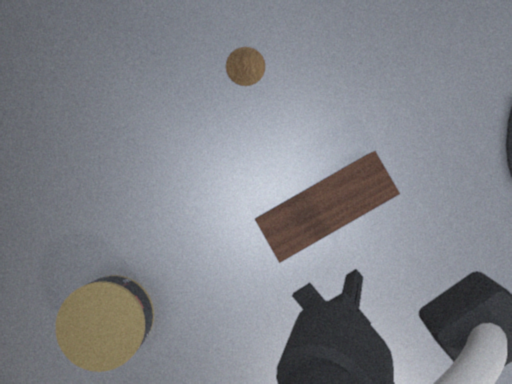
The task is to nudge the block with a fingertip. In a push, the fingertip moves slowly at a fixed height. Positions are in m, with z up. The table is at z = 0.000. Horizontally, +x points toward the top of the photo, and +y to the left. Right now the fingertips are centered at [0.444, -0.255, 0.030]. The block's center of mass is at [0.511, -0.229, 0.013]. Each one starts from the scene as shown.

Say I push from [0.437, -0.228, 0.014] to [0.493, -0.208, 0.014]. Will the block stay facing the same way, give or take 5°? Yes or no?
No

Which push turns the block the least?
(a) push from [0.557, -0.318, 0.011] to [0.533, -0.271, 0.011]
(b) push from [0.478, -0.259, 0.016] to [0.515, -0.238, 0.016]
(a)
